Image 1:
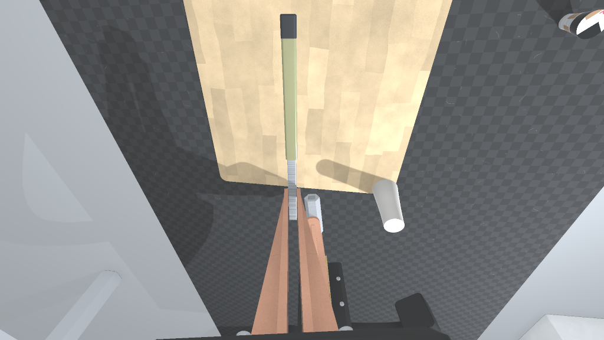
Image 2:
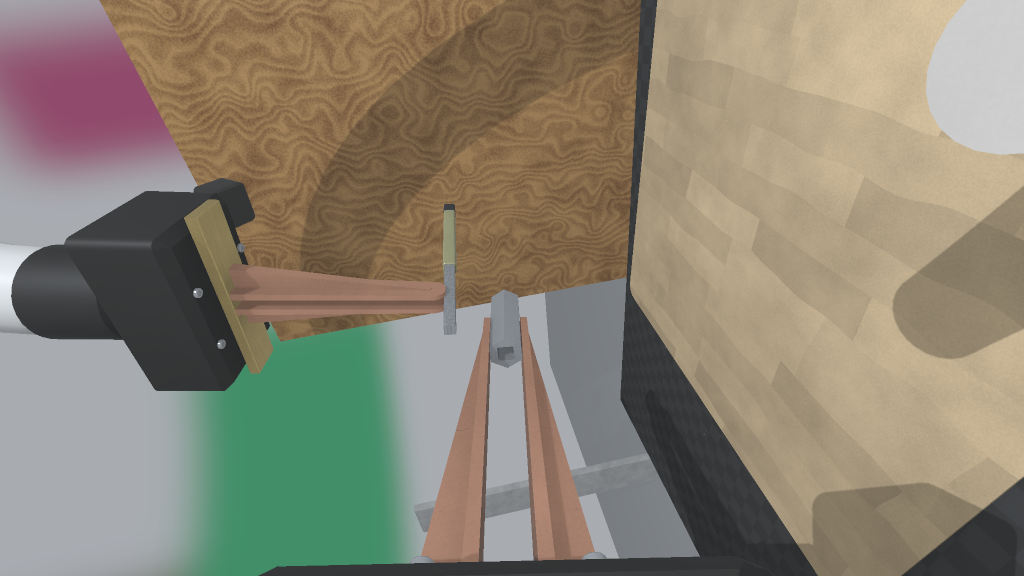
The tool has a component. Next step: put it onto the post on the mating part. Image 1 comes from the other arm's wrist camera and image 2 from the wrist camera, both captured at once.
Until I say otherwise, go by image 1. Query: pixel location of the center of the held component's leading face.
[311, 197]
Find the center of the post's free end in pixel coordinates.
[293, 217]
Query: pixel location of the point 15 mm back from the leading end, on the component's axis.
[313, 210]
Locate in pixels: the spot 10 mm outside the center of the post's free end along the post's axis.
[293, 225]
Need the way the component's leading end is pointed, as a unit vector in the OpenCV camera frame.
[-0.12, -0.89, -0.44]
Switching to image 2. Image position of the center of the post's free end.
[449, 330]
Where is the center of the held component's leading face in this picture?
[505, 302]
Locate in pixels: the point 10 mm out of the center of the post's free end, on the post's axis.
[450, 343]
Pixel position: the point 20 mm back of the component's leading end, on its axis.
[505, 324]
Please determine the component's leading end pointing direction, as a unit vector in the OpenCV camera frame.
[-0.02, -0.47, 0.88]
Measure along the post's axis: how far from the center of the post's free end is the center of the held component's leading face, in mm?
1.5 mm
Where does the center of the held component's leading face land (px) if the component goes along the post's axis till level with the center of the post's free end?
[504, 300]
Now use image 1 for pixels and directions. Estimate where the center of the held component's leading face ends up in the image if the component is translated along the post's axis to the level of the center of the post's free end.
[311, 196]
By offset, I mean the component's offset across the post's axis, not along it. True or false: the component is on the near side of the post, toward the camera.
False
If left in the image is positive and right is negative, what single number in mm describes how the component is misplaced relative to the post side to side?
-16.9 mm
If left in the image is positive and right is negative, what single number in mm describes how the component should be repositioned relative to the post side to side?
+16.9 mm
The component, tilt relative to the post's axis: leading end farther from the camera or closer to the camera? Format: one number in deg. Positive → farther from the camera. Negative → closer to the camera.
6
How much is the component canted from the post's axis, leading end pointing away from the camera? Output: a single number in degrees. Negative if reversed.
6
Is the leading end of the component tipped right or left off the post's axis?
Left
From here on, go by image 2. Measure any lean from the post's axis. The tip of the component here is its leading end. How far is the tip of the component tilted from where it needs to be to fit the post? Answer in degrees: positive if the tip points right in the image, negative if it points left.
+6°
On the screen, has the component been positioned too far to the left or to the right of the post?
It has been positioned too far to the right.
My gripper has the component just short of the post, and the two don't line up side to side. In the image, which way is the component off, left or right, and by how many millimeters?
Right, 29.2 mm
